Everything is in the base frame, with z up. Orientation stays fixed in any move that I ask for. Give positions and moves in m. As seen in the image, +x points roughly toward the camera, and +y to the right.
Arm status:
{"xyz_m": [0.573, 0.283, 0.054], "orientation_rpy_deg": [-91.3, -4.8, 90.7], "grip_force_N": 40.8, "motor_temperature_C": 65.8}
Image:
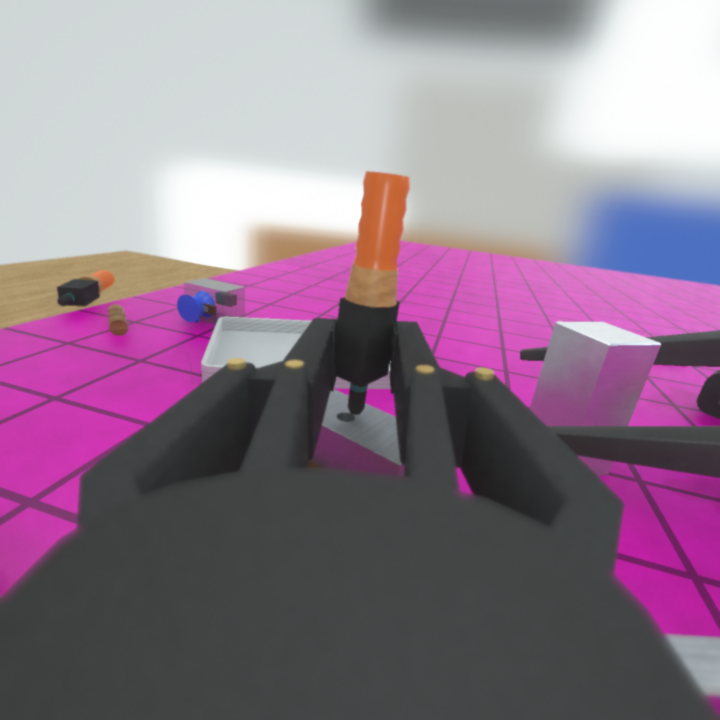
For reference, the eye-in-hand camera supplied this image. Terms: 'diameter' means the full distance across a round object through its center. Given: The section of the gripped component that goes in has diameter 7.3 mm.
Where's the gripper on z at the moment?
0.054 m

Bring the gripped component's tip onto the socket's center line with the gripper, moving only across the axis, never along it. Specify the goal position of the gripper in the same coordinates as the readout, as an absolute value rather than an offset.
[0.575, 0.279, 0.054]
